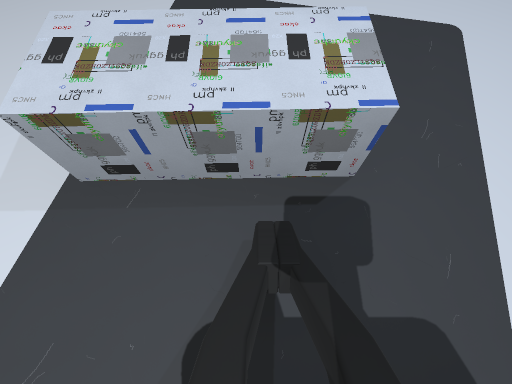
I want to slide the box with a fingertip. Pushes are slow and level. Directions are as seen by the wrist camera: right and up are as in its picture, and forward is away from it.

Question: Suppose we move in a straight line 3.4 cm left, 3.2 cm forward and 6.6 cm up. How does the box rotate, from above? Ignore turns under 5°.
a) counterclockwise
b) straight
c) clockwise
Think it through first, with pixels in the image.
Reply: The push goes from (273, 233) to (223, 135).
In the image, it goes mostly up.
The center of mass is at (213, 99). Projected to the push's height, it's at (217, 122).
The push's line passes through the center of mass.
Pushing up, through the center of mass, slides it with almost no turn.
Answer: b
